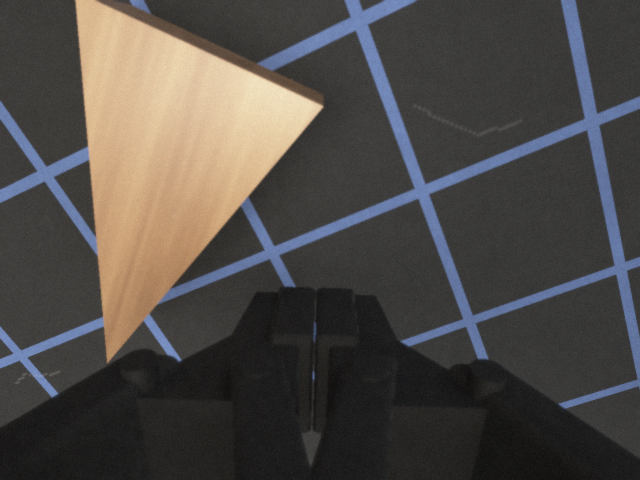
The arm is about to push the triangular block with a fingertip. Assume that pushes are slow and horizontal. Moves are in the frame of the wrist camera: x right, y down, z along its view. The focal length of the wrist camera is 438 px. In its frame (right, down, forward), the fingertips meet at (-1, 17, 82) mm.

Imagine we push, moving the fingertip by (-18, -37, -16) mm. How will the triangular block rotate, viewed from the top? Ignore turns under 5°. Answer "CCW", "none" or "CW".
CCW

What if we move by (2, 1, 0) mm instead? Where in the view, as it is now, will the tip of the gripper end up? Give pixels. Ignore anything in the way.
(327, 335)

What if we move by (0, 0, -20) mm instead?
(313, 362)

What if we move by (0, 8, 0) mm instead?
(314, 373)

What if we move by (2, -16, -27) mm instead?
(328, 252)

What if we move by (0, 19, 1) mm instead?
(314, 430)
